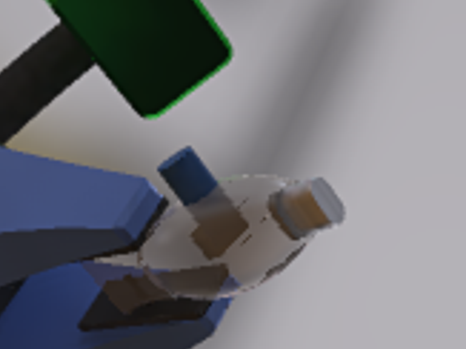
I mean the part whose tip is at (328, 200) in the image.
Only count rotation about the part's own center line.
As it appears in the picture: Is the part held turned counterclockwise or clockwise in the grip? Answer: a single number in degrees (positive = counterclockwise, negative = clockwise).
-11
